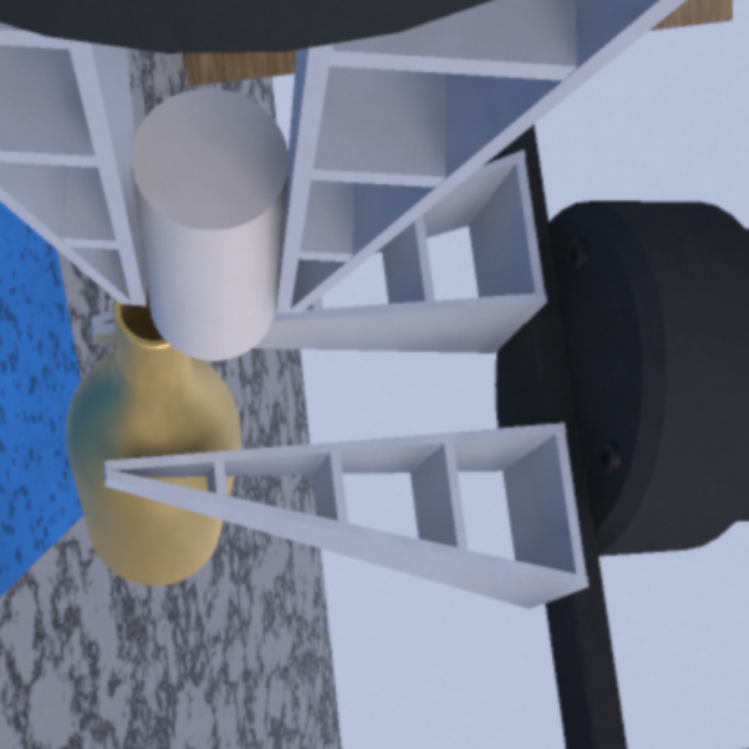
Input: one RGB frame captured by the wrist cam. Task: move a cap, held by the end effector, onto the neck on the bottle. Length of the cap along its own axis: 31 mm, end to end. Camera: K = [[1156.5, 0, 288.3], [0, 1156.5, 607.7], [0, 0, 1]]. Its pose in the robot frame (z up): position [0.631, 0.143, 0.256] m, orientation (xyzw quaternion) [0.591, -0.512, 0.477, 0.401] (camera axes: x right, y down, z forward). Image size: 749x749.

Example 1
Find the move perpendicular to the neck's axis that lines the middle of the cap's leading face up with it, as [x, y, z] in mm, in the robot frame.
[1.9, 2.4, -6.9]

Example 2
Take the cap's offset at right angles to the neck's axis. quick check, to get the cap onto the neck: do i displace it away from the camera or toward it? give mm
away from the camera, 1.8 mm

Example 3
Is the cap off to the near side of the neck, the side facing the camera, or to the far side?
near

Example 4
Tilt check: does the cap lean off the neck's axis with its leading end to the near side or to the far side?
near side

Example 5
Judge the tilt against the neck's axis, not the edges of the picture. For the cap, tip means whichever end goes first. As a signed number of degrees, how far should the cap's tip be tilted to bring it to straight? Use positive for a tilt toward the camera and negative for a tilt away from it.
-3°

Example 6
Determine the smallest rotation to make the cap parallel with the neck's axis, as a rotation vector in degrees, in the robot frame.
[3, -1, 3]

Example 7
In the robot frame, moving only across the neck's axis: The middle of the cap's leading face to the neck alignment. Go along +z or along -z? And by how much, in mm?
-z, 6.9 mm

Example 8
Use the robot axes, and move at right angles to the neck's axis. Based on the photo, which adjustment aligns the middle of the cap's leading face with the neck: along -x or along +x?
+x
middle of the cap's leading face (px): x=212, y=303
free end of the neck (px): x=153, y=309
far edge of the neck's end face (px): x=155, y=271
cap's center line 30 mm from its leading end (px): x=210, y=162
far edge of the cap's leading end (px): x=215, y=246
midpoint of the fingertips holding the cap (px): x=211, y=292
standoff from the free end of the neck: 7.5 mm
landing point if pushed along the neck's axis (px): x=210, y=327
